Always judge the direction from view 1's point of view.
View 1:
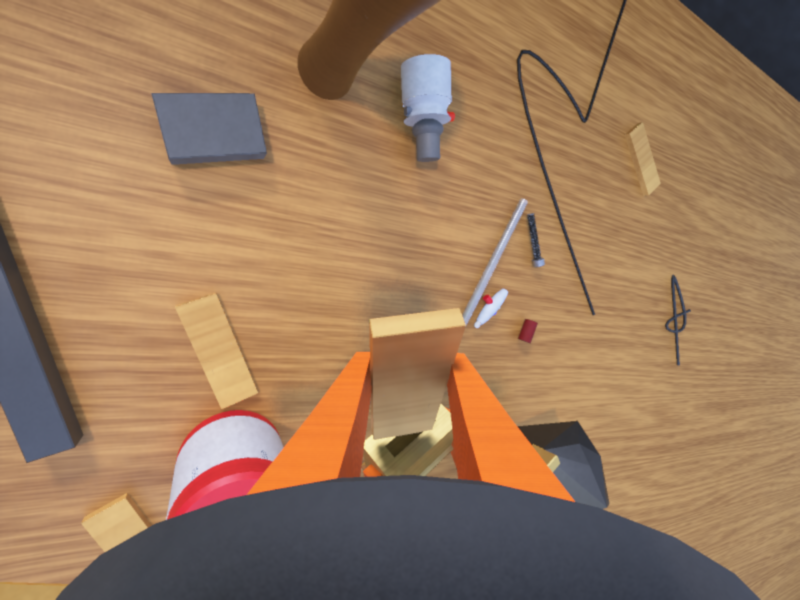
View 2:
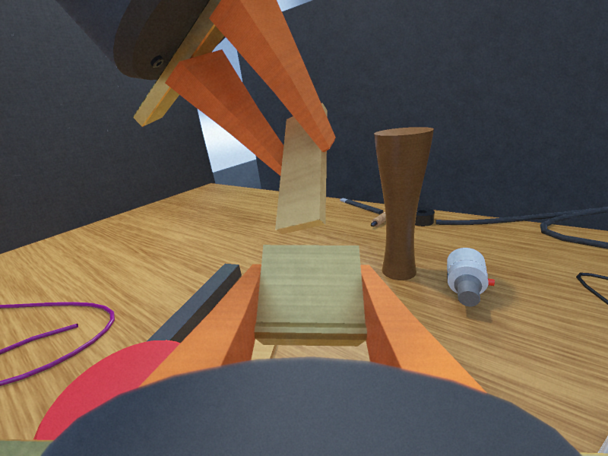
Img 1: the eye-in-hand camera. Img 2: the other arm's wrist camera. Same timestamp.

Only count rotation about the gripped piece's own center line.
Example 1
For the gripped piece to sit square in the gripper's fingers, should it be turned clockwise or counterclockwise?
Clockwise
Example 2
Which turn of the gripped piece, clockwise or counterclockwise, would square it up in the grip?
Clockwise
